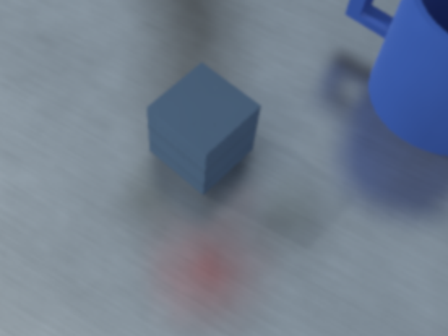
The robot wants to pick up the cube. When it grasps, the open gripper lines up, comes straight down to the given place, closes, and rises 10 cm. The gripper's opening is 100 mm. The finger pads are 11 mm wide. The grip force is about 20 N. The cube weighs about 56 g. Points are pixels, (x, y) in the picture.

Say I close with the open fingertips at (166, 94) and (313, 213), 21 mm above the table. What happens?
It's held firmly, and lifts cleanly.
